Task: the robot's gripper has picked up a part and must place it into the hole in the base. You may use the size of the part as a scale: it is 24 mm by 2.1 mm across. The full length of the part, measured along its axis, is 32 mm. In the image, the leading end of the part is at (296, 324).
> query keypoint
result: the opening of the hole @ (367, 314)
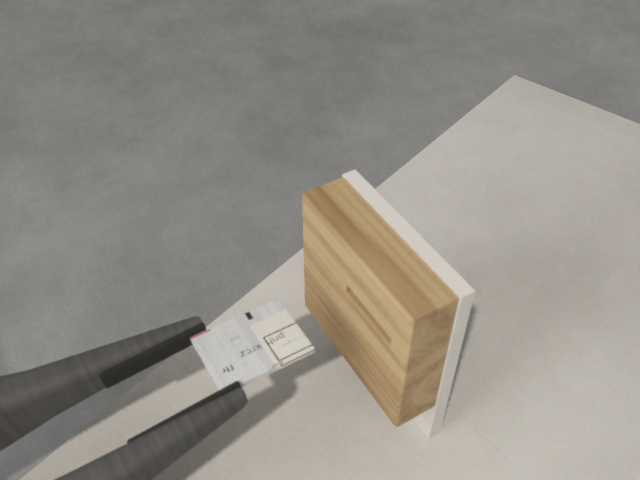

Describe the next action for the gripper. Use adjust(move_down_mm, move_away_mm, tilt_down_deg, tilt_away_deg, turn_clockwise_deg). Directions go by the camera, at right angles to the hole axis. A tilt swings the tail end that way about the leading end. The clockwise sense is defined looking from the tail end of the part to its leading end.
adjust(6.9, -10.7, 0, 0, 1)
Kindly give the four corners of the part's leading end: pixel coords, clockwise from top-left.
(278, 298), (314, 347), (315, 352), (279, 302)
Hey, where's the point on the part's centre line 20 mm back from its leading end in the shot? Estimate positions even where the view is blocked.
(240, 350)
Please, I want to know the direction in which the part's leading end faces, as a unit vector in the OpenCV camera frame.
[0.86, -0.36, 0.36]
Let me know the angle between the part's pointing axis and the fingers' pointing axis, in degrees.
5
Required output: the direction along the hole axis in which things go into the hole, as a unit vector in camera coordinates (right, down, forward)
[0.86, -0.36, 0.36]
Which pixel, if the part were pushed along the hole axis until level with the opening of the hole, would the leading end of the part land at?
(347, 300)
